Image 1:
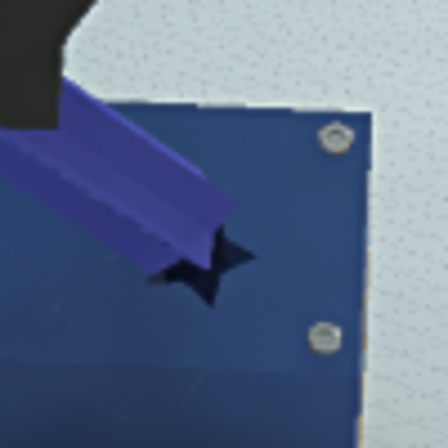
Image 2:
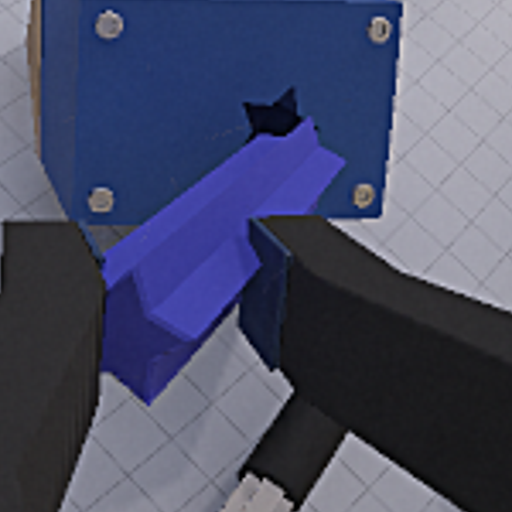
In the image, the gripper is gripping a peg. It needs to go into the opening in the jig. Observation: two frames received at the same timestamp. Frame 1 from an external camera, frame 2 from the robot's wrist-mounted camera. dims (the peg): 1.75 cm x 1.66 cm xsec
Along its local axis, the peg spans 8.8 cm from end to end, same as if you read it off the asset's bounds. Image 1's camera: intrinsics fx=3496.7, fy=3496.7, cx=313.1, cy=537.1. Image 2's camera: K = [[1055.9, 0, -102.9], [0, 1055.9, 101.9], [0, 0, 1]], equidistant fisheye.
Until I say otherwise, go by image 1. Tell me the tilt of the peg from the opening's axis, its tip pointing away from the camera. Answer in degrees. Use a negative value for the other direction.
-6
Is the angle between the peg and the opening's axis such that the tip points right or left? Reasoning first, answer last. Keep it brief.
Tip at (192, 228)
30 mm back along its center line: (68, 144)
If it were straight, that would be at (184, 134)
The difference has a component of 118.0 px left
At about 7.02 px/mm, that's 118.0 / 7.02 = 16.8 mm
Its tail end leans asin(16.8 / 30) = 34° that way, so its tip points right
Final answer: right
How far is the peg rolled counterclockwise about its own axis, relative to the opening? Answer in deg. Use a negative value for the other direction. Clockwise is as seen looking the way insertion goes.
10
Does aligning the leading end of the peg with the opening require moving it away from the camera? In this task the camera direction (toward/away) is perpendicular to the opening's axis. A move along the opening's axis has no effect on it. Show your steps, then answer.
Image 1: tip at (192, 228), opening at (196, 253)
Image 2: tip at (300, 161), opening at (276, 130)
Let g be the gap along the axis, d the offset away from image 1's camera, and s the offset to the right in image 1
s ≈ -0.4 mm
In image 1 it looks 3.9 mm out along the axis: 0.44 g + 0.9 d = 3.9
In image 2 it looks 7.0 mm out along the axis: 0.42 g - 0.6 d + 0.68 s = 7.0
Solving: g = 13.8 mm, d = -2.4 mm
Final answer: yes
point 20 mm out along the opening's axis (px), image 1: (192, 195)
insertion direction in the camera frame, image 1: [0.00, 0.36, 0.93]
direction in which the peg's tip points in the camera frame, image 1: [0.57, 0.33, 0.75]
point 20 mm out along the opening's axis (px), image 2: (313, 157)
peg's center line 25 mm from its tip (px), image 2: (265, 195)
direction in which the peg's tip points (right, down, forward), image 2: [0.57, -0.18, 0.81]
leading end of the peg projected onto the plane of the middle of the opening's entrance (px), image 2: (275, 142)
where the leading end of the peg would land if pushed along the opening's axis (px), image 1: (195, 268)
